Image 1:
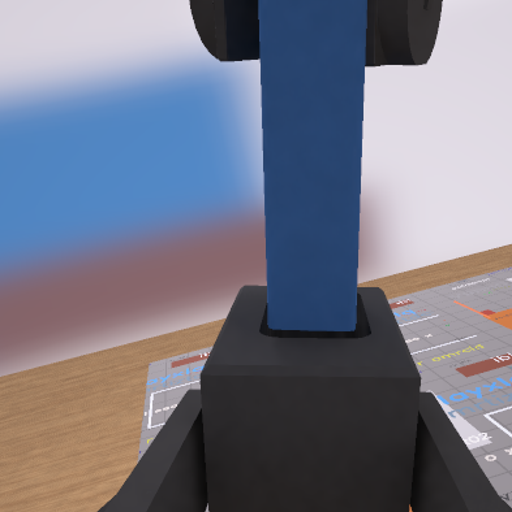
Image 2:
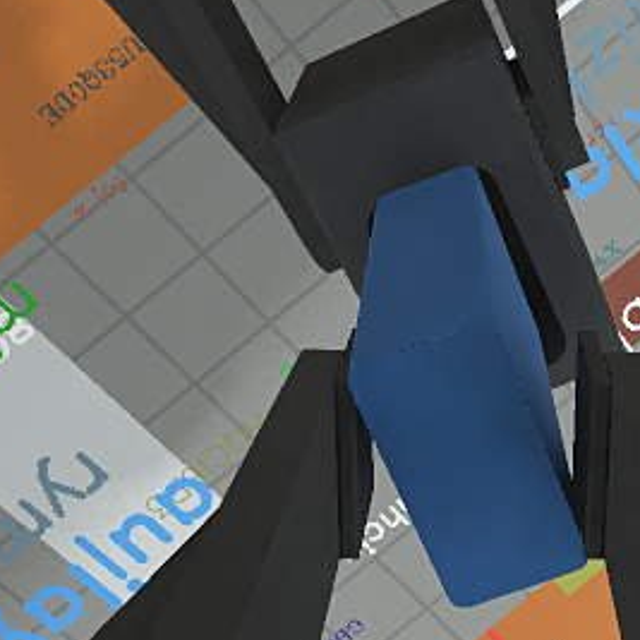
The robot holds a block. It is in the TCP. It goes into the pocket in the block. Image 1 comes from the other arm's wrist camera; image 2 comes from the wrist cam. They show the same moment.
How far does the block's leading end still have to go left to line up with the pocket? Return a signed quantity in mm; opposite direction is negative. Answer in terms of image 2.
-1.4

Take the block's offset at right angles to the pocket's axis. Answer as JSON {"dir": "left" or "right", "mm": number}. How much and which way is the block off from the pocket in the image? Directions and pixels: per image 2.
{"dir": "left", "mm": 1.4}

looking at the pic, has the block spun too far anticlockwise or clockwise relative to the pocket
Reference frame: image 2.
clockwise

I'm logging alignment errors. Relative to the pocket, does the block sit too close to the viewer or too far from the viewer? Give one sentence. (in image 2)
It sits too close to the viewer.

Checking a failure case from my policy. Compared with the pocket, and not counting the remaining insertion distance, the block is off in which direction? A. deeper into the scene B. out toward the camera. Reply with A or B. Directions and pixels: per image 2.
B

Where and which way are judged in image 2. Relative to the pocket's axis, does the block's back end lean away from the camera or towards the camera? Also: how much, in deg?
towards, 2°

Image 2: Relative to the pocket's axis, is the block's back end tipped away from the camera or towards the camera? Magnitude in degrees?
towards, 2°

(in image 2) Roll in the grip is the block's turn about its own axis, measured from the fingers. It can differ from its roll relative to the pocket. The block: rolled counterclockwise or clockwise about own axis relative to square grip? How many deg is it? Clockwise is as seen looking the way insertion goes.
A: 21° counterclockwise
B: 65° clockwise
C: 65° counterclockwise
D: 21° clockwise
A

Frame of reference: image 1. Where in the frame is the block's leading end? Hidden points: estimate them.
[315, 305]

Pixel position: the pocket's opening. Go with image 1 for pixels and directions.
[315, 311]

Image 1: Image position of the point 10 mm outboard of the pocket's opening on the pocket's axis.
[315, 265]

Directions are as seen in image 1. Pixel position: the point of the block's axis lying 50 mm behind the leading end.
[317, 29]

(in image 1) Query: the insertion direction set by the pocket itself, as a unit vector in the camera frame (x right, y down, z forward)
[-0.02, 0.92, 0.39]

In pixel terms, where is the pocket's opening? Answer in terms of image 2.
[470, 287]

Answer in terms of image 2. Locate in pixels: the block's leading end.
[460, 272]

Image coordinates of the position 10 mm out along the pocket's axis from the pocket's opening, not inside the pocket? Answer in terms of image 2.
[472, 311]

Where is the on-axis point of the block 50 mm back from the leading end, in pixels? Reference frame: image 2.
[469, 415]

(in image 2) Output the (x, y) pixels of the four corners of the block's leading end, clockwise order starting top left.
[372, 199], [473, 161], [542, 341], [448, 374]

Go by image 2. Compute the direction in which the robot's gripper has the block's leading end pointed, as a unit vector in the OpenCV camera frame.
[-0.06, -0.40, 0.92]

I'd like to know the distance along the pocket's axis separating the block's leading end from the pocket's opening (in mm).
2.4 mm

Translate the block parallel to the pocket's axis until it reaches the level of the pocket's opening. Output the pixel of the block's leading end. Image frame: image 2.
[459, 266]

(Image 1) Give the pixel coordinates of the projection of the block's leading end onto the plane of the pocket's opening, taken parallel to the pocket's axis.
[315, 316]
